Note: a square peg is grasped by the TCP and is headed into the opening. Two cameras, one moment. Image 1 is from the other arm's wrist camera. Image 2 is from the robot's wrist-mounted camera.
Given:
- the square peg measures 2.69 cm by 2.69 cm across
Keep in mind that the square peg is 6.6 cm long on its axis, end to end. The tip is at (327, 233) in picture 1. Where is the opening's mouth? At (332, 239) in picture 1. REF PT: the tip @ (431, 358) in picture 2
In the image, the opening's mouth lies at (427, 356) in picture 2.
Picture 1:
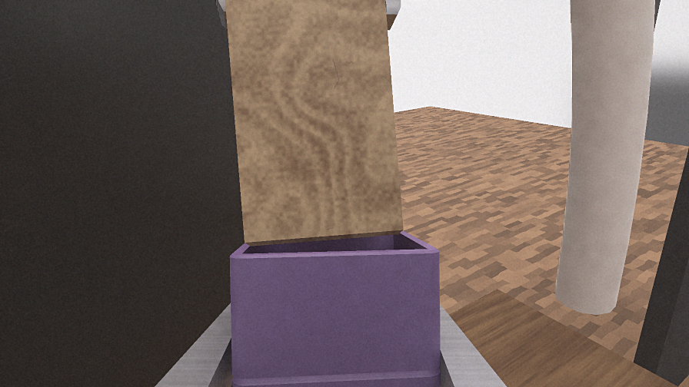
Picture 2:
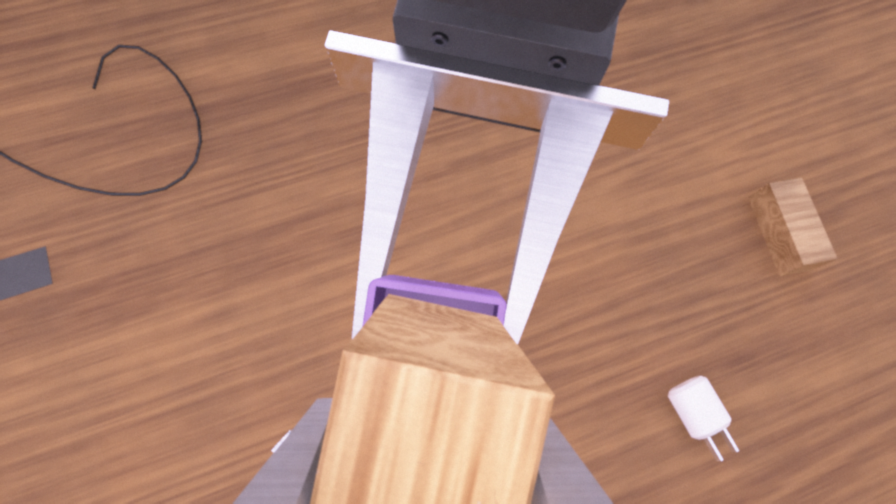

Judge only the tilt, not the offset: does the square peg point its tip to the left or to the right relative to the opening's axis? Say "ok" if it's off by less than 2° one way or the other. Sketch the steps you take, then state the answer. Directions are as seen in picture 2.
Tip at (431, 358)
50 mm back along its center line: (428, 433)
If it were straight, that would be at (409, 422)
The difference has a component of 19.1 px to the right
At about 6.55 px/mm, that's 19.1 / 6.55 = 2.9 mm
Its back end leans asin(2.9 / 50) = 3° that way, so its tip points to the left
=> left

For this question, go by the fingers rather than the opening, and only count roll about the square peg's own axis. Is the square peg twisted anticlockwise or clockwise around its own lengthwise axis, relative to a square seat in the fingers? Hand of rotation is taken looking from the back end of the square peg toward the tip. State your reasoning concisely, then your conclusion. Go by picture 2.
Across its tip, its midline runs from (380, 348) to (482, 369)
Square in the fingers, that would run from (379, 359) to (483, 358)
So it's rolled about 12° clockwise
=> clockwise

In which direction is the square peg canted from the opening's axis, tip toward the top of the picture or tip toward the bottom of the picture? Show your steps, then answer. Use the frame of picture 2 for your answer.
Tip at (431, 358)
50 mm back along its center line: (428, 433)
If it were straight, that would be at (409, 422)
The difference has a component of 11.4 px toward the bottom of the picture
At about 6.57 px/mm, that's 11.4 / 6.57 = 1.7 mm
Its back end leans asin(1.7 / 50) = 2° that way, so its tip points toward the top of the picture
=> up

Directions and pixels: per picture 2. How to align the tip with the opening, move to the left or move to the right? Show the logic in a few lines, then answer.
Tip at (431, 358), opening at (427, 356)
Gap along the axis ≈ 1.2 mm
Pushed straight in, it lands at (431, 357)
Its miss has a component of 4.0 px to the right
Scale that way ≈ 4.05 px/mm
Offset = 4.0 / 4.05 = 1.0 mm
=> left

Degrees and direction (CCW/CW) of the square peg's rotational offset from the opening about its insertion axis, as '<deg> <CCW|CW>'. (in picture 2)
4 CW

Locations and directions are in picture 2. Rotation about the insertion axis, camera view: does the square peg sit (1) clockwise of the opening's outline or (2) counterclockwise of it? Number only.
1
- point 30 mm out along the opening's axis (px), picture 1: (330, 89)
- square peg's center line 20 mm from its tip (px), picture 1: (319, 133)
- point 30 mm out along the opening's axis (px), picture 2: (416, 386)
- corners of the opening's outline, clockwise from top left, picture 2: (375, 286), (498, 304), (480, 428), (357, 408)
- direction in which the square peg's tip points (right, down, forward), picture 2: [-0.02, -0.03, 1.00]
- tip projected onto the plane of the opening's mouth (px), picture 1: (327, 239)
